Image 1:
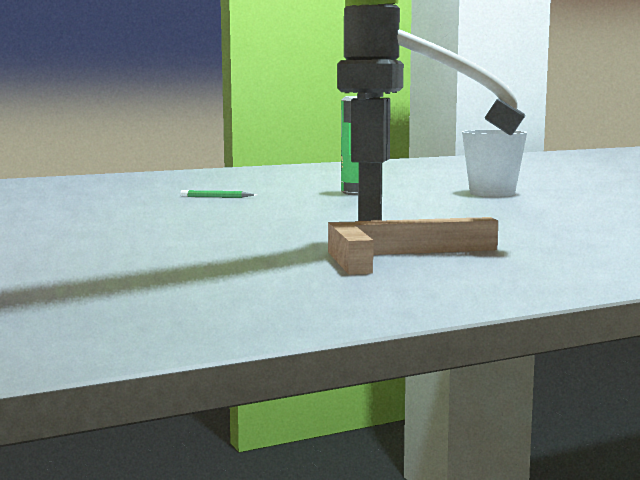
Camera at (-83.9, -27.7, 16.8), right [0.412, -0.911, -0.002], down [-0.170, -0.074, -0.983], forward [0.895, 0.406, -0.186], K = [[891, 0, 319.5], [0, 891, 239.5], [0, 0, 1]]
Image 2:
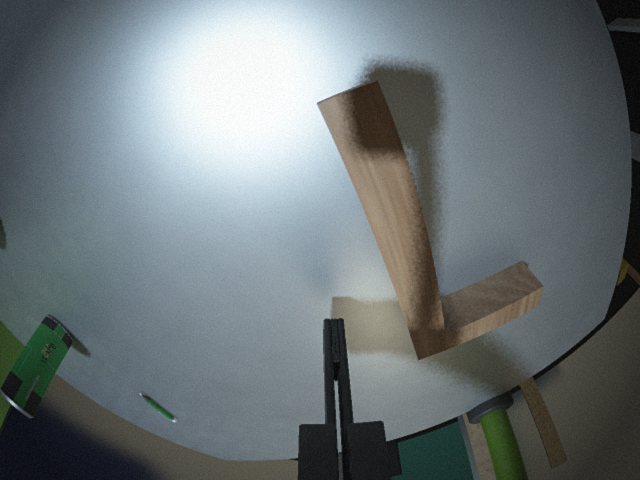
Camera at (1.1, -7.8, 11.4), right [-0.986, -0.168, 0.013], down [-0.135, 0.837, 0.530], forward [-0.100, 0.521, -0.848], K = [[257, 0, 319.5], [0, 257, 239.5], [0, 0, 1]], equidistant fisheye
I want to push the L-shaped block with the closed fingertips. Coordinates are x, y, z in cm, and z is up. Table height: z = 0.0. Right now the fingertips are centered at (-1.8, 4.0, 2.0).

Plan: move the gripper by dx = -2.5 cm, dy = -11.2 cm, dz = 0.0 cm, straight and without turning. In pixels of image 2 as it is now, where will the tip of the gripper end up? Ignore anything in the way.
(450, 144)

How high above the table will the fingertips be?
2.0 cm

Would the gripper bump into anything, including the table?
Yes
